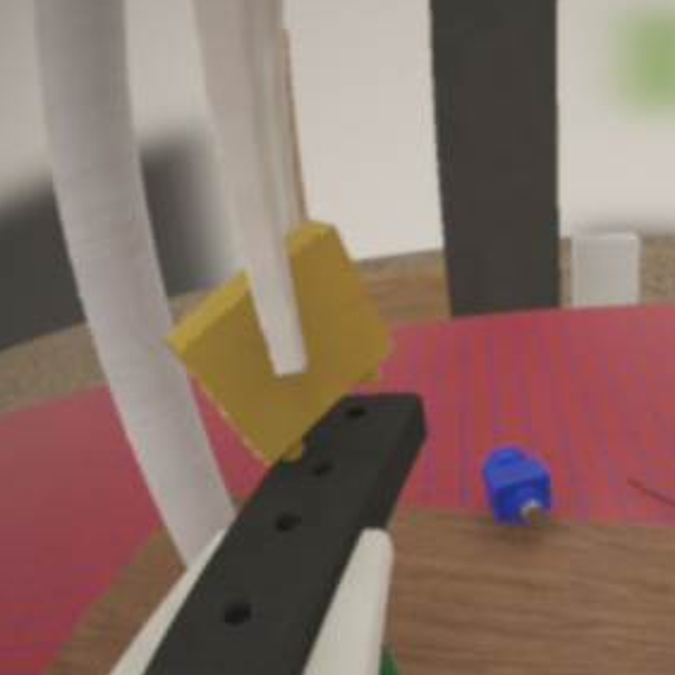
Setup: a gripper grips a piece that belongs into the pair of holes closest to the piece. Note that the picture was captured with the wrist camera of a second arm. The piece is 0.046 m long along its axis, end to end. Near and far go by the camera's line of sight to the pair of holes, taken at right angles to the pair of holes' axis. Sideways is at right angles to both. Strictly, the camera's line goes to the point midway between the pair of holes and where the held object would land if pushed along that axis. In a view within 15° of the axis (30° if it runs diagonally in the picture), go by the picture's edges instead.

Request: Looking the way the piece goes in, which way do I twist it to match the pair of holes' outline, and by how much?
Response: Counterclockwise, 37.9°
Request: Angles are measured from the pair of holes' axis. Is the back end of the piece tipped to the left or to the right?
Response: left
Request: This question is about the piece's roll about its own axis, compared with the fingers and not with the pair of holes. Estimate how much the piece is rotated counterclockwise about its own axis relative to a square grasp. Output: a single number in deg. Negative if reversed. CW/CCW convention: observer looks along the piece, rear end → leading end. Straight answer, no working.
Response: 29.1
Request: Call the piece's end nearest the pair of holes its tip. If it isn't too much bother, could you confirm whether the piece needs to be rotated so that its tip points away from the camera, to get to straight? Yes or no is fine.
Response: No
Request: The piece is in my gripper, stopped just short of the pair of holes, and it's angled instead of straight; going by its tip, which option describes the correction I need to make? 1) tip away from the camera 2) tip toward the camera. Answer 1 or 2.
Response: 2
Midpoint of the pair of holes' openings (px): x=339, y=437
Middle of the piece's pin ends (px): x=333, y=415
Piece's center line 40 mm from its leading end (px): x=258, y=299
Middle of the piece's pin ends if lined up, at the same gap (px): x=333, y=415
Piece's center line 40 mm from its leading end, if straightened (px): x=301, y=268
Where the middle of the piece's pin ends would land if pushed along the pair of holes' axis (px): x=339, y=437
